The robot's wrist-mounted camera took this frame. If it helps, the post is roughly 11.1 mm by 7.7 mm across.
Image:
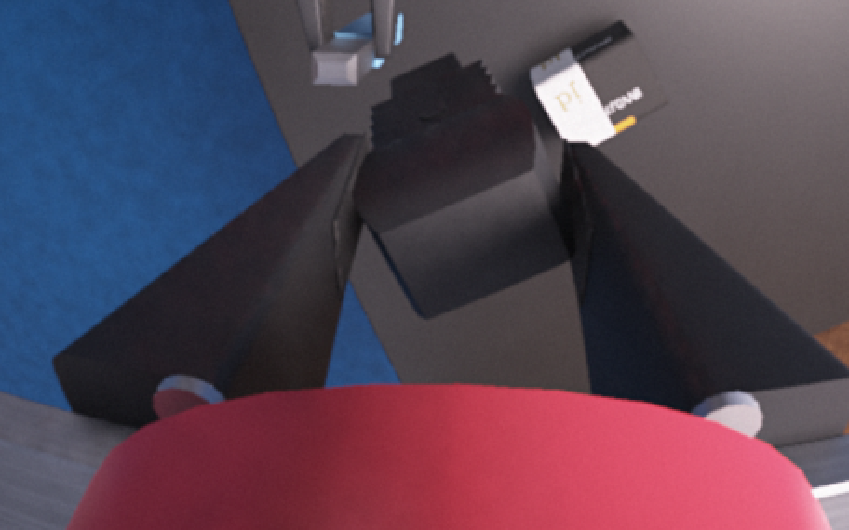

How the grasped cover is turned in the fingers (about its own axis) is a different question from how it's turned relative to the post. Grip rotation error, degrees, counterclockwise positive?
+24°
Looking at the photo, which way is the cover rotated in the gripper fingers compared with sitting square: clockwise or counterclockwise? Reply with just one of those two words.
counterclockwise
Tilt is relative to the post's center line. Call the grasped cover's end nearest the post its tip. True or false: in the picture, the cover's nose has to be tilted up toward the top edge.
False
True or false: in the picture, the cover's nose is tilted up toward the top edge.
True
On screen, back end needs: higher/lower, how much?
Higher, 6°
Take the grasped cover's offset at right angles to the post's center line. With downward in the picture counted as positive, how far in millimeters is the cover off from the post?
+4.1 mm
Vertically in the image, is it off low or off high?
Low
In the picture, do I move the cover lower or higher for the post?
Move it higher in the picture.
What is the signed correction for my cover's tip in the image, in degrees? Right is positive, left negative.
8°
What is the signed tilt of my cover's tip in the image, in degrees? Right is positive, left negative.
-8°
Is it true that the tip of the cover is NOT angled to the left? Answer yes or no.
no
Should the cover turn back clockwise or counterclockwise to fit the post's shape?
clockwise
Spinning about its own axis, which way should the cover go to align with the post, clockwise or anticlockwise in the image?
It should go clockwise.
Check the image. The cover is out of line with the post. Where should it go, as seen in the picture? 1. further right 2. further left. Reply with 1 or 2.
2
